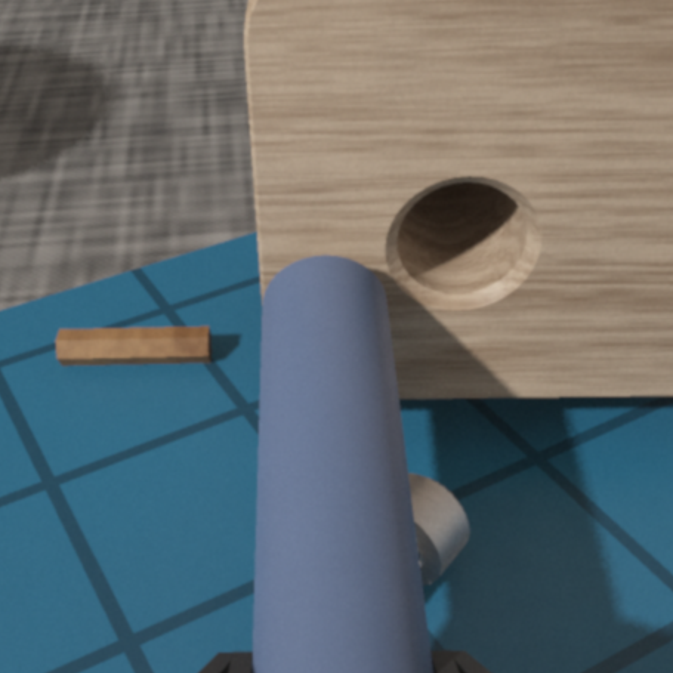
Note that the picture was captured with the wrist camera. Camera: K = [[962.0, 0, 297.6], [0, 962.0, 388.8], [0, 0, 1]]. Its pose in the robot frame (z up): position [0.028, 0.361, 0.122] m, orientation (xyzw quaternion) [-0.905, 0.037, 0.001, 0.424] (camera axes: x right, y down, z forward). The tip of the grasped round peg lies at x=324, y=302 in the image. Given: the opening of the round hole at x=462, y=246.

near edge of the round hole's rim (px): x=460, y=188
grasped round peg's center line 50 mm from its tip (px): x=336, y=565
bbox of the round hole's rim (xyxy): [398, 188, 529, 300]
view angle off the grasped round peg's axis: 38°
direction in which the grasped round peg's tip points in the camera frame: [-0.01, -0.68, 0.73]

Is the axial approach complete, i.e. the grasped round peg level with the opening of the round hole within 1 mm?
no
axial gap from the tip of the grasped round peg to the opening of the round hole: 3 mm
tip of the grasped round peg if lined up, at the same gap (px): x=465, y=258
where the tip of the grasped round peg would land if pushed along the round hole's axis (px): x=324, y=290

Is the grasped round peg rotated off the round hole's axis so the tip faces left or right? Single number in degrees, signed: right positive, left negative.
-1

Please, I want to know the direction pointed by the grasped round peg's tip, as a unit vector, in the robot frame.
[0.06, 1.00, 0.05]

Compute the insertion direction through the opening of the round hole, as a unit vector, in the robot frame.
[0.09, 1.00, 0.00]

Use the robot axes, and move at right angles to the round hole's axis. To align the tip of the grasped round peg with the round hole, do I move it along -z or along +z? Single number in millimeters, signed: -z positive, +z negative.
-8

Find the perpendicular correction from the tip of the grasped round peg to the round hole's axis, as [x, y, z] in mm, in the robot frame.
[21.1, -1.9, 7.6]

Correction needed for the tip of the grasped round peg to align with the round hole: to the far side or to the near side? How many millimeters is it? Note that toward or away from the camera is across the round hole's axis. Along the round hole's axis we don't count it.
near side, 5 mm

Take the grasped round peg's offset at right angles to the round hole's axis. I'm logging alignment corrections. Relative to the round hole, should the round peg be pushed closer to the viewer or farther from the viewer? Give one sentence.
It should be pushed closer to the viewer.

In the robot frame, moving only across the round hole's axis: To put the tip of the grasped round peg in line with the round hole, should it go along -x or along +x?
+x

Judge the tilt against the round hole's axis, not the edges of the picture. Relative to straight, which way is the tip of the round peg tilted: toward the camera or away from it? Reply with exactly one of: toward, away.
toward

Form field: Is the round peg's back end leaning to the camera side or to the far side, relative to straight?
The back end leans 3° to the far side.
